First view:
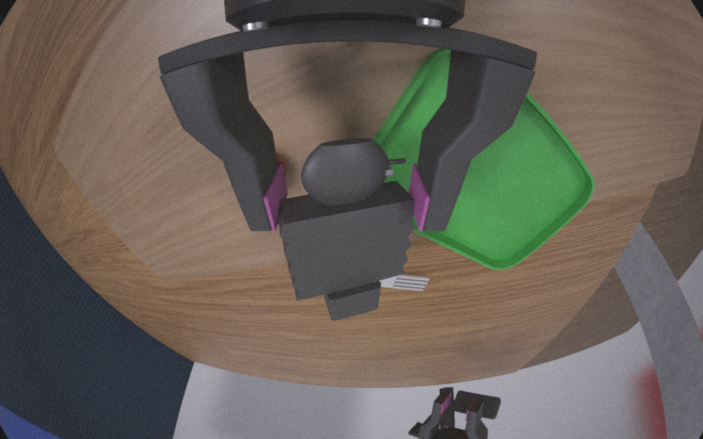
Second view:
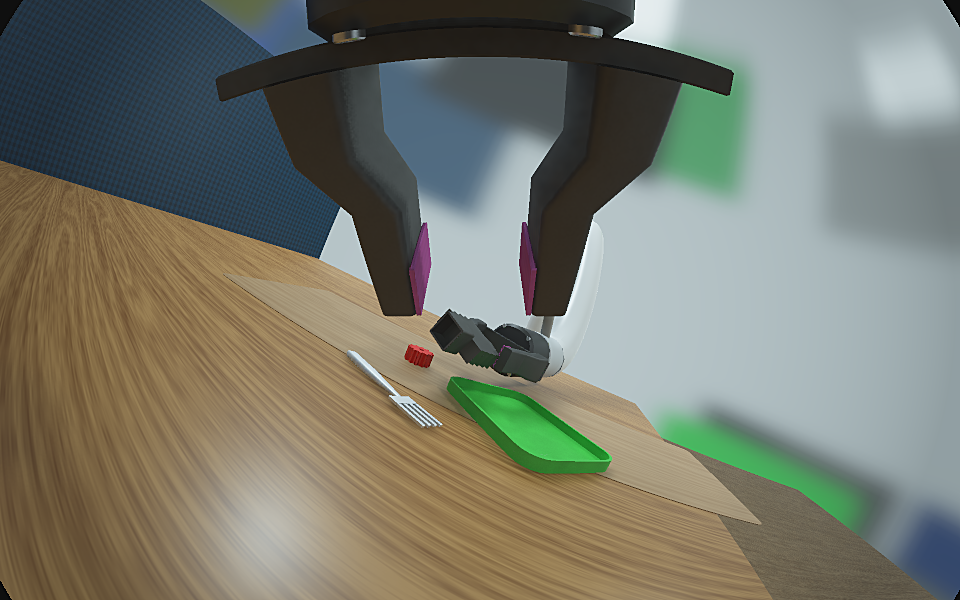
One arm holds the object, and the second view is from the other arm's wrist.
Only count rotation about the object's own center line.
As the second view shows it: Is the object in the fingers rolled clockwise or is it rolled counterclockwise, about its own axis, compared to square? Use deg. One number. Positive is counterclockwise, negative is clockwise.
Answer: -18

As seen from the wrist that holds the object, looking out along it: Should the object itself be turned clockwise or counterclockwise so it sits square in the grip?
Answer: Clockwise

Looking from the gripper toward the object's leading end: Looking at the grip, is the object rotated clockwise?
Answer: No
